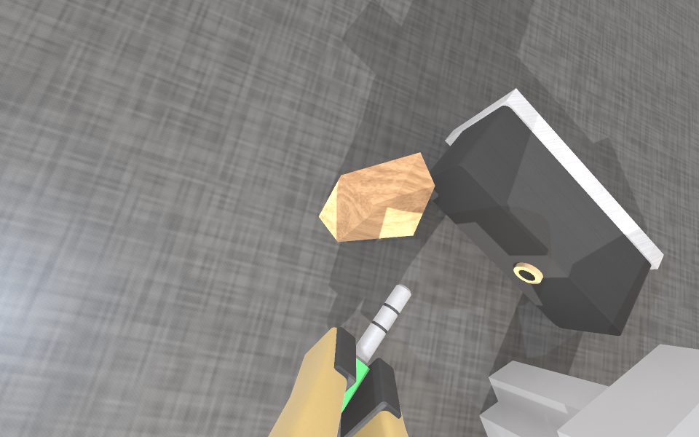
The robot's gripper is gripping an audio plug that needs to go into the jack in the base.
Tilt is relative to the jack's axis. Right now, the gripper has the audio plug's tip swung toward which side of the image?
Left
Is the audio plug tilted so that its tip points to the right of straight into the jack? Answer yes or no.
no
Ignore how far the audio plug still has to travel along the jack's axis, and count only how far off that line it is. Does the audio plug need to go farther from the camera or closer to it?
Farther from the camera, by 22.4 mm.
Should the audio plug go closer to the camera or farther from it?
Farther
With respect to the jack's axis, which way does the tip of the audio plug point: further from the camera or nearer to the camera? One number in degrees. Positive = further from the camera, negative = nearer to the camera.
-2
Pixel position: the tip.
(405, 288)
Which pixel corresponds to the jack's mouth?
(526, 275)
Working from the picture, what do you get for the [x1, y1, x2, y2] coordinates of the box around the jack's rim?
[518, 269, 535, 280]
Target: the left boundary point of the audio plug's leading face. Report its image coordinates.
(400, 284)
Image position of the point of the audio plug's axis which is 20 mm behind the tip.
(374, 334)
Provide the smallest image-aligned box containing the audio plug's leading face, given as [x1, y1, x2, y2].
[400, 284, 410, 291]
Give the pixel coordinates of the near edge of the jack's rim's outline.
(529, 272)
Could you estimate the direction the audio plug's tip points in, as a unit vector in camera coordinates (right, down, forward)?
[0.58, -0.75, 0.33]
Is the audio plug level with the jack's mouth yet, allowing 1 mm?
No
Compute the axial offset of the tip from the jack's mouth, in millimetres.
42.3
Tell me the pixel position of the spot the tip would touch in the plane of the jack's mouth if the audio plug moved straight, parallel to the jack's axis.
(464, 207)
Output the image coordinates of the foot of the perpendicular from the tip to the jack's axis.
(477, 359)
